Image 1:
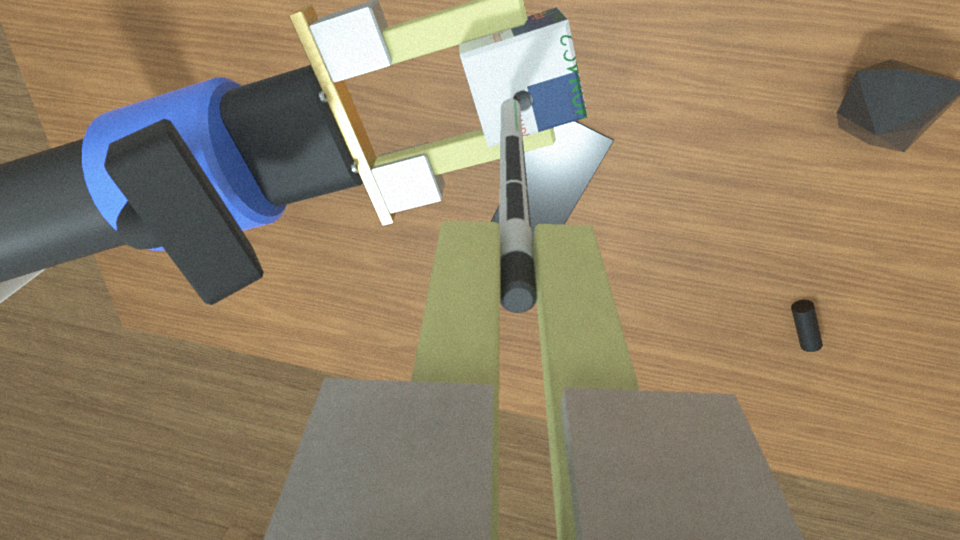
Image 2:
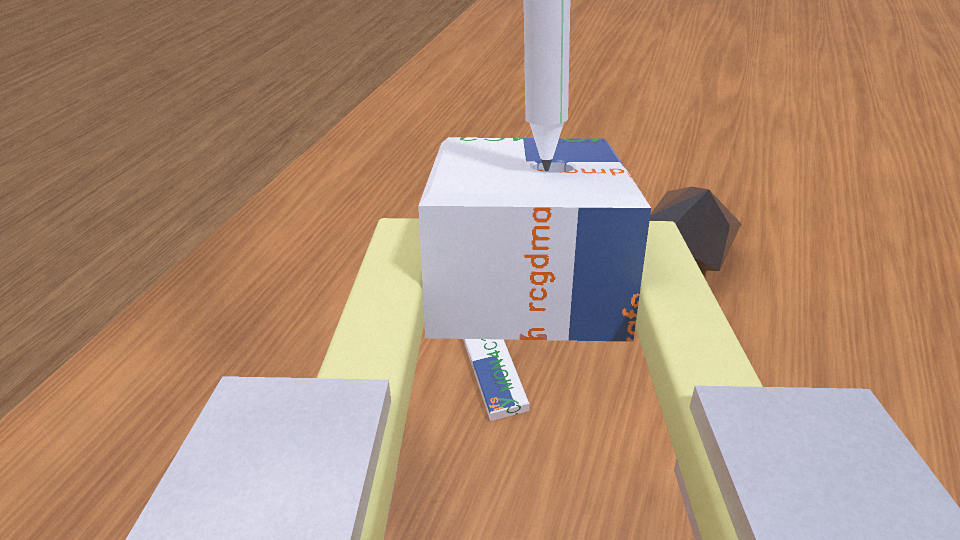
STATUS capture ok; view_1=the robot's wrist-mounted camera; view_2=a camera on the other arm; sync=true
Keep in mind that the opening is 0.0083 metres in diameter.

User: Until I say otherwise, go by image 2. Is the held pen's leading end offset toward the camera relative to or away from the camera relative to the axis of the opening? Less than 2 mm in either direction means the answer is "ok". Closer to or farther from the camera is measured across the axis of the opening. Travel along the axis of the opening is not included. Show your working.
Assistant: Image 2: leading end at (546, 170), opening at (553, 165)
Image 1: leading end at (510, 101), opening at (522, 101)
Let g be the gap along the axis, d the offset away from image 2's camera, and s the offset to the right in image 2
s ≈ -1.2 mm
In image 2 it looks -0.9 mm out along the axis: 0.96 g + 0.28 d = -0.9
In image 1 it looks -4.8 mm across the axis (right is positive): 0.99 d - 0.15 s = -4.8
Solving: g = 0.5 mm, d = -5.0 mm
Answer: toward

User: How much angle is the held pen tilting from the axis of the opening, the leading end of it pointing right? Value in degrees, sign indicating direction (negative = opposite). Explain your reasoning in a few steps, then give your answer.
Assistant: Leading end at (546, 170)
20 mm back along its center line: (546, 61)
If it were straight, that would be at (552, 60)
The difference has a component of 5.1 px left
At about 5.73 px/mm, that's 5.1 / 5.73 = 0.9 mm
Its tail end leans asin(0.9 / 20) = 3° that way, so its leading end points right
Answer: 3

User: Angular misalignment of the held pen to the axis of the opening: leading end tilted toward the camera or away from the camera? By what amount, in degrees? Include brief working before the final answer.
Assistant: If it were straight, the held pen would be seen about 73° from end-on
It's seen about 69° from end-on
Its tail end leans 73 - 69 = 4° toward the camera, so its leading end points away from the camera
Answer: away, 4°
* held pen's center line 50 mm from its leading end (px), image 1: (511, 143)
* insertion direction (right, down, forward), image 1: [-0.04, -0.55, 0.84]
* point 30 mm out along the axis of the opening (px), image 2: (562, 0)
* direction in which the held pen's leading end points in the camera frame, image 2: [0.05, 0.87, 0.50]
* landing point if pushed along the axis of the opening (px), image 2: (546, 173)
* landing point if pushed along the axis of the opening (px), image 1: (509, 100)

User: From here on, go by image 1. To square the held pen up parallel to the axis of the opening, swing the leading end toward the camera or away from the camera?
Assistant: toward

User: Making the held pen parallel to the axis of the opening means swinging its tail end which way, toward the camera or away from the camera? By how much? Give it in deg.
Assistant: away, 3°
